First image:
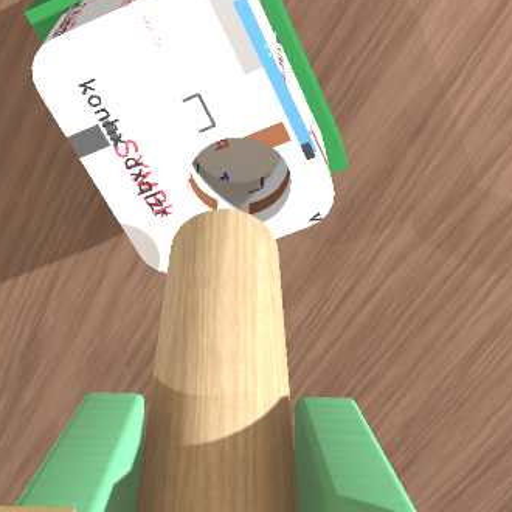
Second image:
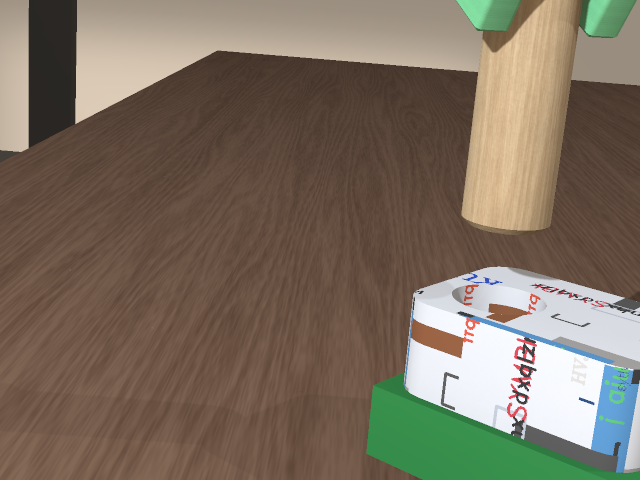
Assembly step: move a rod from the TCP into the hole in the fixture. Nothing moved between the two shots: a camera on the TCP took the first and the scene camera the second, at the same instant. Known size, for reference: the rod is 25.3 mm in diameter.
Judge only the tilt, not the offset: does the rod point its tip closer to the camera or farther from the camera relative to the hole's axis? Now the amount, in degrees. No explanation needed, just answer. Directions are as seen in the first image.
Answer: 0°

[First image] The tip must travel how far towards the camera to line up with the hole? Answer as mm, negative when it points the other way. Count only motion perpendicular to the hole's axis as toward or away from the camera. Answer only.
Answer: 7

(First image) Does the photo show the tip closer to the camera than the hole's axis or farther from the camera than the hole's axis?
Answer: farther
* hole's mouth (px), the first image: (238, 183)
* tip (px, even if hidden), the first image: (224, 250)
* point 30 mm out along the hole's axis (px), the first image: (239, 252)
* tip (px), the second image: (504, 225)
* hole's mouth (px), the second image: (498, 299)
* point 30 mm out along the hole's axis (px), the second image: (512, 196)
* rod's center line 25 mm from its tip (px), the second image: (516, 139)
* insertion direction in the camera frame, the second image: [-0.08, 0.96, 0.26]
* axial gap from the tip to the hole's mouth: 20 mm
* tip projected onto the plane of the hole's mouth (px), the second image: (496, 291)
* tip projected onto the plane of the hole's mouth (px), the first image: (225, 205)
